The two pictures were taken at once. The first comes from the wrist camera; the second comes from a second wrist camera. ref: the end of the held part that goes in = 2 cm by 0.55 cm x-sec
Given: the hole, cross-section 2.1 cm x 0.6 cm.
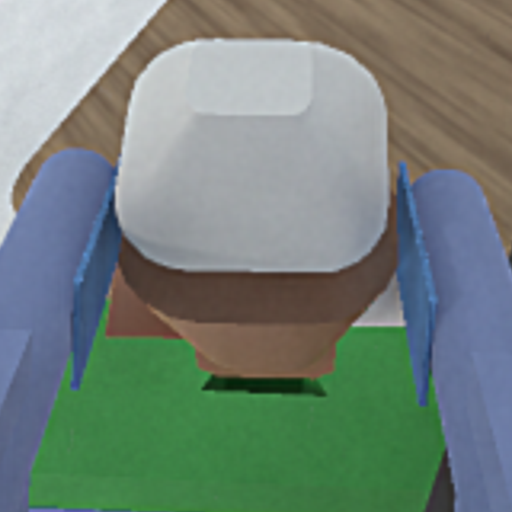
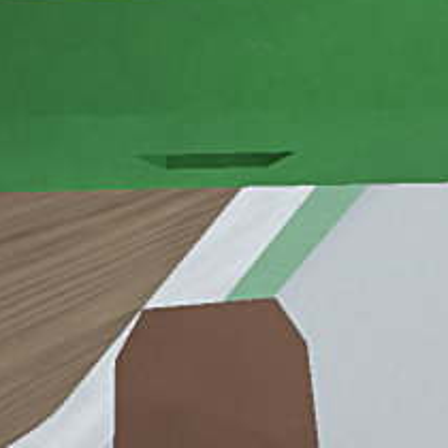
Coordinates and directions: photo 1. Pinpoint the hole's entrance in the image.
x=265, y=375
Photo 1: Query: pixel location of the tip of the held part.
x=267, y=364
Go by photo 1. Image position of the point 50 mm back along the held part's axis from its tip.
x=257, y=189
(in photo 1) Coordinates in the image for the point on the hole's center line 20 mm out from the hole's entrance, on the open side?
x=269, y=322
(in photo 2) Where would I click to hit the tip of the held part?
x=210, y=305
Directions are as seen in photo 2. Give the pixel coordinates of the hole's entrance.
x=214, y=161
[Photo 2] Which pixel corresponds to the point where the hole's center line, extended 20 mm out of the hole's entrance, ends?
x=214, y=334
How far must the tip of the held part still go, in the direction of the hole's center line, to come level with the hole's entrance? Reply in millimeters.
18 mm
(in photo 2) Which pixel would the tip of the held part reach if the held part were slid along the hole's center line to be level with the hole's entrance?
x=211, y=146
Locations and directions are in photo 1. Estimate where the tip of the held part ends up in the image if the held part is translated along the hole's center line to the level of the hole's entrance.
x=263, y=410
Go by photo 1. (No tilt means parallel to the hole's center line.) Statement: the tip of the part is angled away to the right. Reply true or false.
true
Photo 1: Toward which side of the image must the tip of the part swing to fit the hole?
Left
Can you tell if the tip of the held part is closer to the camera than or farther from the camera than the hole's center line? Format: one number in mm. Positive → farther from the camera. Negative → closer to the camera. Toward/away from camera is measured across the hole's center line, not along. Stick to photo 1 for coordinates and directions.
-6
